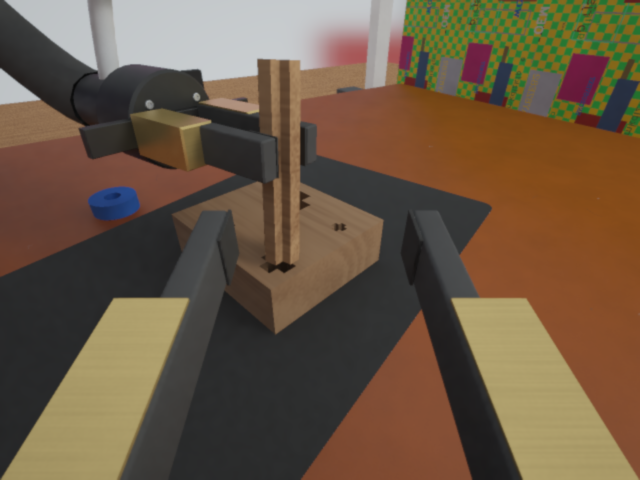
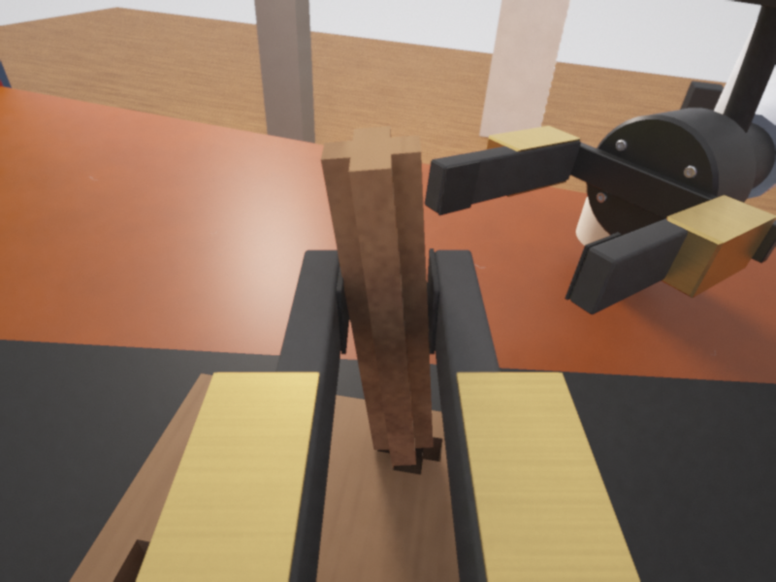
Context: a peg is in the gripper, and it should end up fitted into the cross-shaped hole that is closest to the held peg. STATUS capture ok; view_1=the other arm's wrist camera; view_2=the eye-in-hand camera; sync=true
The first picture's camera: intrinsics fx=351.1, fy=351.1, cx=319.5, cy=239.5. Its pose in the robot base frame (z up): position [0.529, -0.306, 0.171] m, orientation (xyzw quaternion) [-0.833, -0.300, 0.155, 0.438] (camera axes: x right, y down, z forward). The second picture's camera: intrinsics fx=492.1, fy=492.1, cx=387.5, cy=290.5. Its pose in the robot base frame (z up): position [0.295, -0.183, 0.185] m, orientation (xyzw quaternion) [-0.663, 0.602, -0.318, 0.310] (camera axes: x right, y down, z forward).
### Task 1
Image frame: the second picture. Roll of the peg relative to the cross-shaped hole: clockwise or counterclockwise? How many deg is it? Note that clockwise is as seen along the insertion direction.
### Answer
9 degrees counterclockwise

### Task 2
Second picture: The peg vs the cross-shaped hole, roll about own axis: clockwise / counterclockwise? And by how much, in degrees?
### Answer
9 degrees counterclockwise

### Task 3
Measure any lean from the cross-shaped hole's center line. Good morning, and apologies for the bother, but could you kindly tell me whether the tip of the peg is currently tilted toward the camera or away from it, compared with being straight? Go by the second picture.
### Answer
Away

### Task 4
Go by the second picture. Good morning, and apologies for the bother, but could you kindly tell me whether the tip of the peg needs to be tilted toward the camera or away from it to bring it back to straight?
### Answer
Toward

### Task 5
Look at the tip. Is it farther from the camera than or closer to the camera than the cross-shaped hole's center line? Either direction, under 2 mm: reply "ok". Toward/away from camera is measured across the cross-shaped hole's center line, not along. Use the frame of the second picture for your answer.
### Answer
ok

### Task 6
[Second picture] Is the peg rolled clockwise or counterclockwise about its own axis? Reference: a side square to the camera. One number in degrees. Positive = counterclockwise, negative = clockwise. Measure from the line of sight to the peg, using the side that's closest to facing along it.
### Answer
-4

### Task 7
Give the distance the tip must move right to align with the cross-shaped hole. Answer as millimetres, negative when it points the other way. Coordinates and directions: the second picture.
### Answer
2.9
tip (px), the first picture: (281,256)
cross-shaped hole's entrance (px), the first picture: (278,261)
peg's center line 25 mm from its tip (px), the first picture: (281,219)
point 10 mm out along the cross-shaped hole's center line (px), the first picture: (277,248)
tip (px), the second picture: (403,438)
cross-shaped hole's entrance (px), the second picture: (410,444)
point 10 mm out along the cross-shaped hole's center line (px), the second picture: (412,427)
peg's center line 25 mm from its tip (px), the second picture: (398,394)
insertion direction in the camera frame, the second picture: [-0.05, 0.79, 0.60]
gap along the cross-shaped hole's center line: 2.6 mm
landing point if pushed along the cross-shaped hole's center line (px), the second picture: (402,442)
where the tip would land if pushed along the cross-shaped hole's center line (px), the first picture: (282,259)

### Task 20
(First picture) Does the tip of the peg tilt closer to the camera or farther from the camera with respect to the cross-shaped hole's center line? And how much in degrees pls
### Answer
8 degrees closer

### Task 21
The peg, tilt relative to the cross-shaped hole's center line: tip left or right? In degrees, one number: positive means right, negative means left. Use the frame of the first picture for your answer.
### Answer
-3

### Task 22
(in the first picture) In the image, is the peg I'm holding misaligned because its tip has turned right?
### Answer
No
